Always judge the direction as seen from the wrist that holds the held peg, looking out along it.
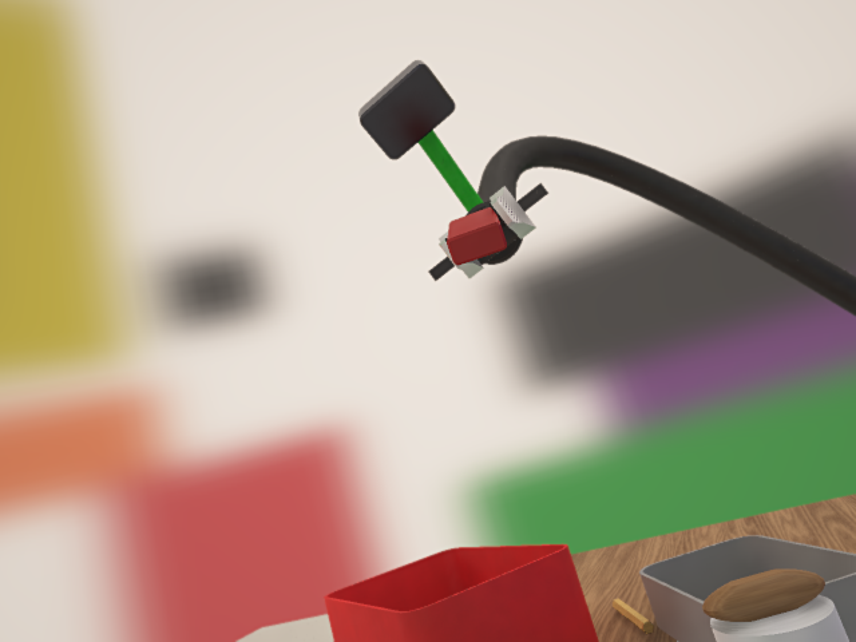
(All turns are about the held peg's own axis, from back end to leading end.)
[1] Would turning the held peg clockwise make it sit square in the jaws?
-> Yes
